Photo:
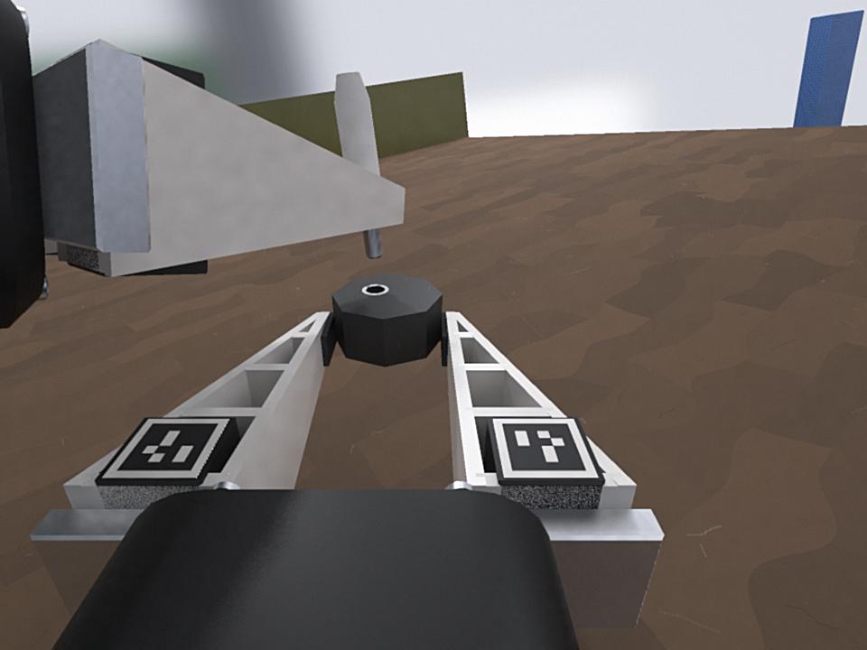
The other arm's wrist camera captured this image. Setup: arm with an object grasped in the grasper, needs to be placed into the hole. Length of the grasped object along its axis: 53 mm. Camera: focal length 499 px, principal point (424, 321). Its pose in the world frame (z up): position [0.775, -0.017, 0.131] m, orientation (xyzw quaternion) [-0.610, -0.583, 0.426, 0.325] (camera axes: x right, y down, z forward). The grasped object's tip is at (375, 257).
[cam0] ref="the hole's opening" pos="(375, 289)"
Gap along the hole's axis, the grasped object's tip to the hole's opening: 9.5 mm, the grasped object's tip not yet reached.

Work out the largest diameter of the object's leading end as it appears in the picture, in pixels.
12
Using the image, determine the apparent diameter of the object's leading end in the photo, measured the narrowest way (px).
3
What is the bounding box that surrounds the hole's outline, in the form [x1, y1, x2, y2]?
[365, 286, 385, 293]
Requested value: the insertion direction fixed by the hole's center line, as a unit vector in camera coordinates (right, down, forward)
[0.00, 0.89, 0.46]
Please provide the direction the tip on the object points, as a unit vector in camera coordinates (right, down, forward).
[0.11, 0.92, 0.37]
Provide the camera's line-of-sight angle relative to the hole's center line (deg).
67
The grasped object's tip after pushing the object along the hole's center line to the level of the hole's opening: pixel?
(376, 285)
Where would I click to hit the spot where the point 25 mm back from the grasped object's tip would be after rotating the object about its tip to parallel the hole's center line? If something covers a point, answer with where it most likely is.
(371, 176)
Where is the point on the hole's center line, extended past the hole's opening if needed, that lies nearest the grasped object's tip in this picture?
(374, 261)
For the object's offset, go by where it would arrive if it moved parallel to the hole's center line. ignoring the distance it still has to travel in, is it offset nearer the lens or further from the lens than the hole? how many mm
further from the lens, 4 mm
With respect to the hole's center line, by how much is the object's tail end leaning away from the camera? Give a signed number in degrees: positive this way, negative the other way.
6
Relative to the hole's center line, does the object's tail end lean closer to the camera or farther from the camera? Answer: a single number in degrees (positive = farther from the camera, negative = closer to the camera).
6
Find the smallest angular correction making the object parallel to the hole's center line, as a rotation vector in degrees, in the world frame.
[-6, 5, -1]
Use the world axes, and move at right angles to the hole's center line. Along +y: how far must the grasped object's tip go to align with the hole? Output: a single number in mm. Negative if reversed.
0
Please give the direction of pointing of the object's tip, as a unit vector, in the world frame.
[0.06, -0.03, -1.00]
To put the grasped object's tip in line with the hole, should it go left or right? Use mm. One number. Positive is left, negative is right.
0
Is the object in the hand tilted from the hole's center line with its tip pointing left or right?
right
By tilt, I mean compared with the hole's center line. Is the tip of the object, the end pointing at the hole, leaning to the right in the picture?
Yes
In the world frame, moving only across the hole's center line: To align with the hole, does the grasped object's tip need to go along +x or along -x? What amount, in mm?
4 mm +x
